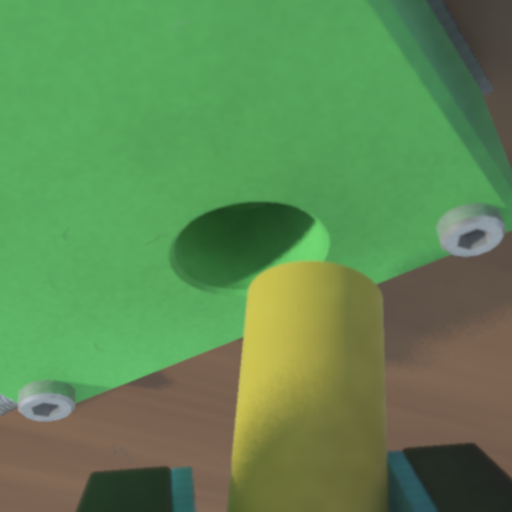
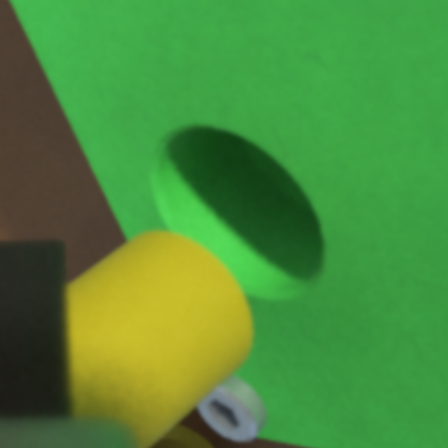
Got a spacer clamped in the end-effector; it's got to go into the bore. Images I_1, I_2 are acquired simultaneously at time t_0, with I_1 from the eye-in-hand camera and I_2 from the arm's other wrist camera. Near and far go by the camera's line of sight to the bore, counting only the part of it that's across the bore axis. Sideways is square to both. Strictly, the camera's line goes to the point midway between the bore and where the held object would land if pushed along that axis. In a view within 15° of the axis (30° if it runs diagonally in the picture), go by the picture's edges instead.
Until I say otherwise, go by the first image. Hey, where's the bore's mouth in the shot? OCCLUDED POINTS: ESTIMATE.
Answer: [249, 251]
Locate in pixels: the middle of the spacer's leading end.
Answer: [314, 299]
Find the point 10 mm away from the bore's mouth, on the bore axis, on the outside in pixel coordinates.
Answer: [259, 338]
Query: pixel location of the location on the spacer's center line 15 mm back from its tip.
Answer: [309, 448]
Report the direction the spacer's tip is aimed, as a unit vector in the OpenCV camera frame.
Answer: [0.08, -0.69, 0.72]
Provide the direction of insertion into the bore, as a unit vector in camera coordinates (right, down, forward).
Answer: [-0.10, -0.69, 0.72]
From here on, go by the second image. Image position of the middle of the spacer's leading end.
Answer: [181, 305]
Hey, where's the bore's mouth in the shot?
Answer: [233, 214]
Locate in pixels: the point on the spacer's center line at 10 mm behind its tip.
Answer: [104, 367]
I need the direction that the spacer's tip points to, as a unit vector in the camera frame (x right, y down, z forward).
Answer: [0.67, -0.44, 0.60]
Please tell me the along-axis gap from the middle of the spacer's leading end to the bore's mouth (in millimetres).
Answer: 6
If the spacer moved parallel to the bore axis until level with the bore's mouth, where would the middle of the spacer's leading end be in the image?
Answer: [224, 263]
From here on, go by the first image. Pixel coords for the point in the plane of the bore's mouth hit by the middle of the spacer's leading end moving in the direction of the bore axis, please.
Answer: [306, 249]
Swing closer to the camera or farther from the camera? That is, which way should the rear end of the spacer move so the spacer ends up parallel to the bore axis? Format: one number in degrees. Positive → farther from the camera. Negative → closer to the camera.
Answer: 1
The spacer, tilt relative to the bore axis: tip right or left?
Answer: Right
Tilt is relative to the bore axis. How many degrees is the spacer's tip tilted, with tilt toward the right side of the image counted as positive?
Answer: 10°
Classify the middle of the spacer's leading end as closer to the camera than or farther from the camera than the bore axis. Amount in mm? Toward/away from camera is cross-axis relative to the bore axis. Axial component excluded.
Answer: 1 mm farther
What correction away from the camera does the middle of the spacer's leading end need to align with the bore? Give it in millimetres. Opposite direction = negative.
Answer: -1
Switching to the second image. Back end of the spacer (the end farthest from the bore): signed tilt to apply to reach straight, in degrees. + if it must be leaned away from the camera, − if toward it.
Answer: 9°
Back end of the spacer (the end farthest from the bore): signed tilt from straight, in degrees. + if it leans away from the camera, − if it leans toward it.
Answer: -9°
